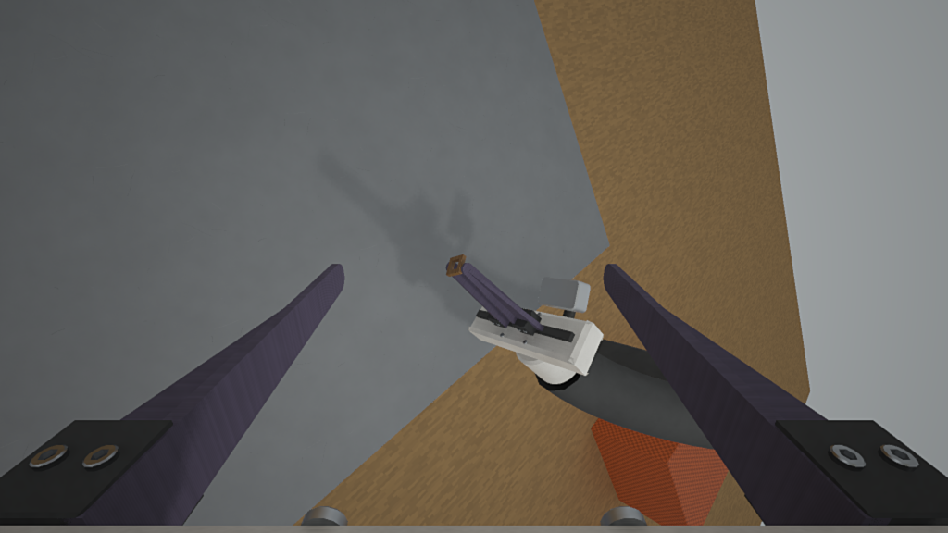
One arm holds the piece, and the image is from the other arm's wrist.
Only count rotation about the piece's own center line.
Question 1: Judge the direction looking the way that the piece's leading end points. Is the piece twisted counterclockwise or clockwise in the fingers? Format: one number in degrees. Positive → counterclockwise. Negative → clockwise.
-15
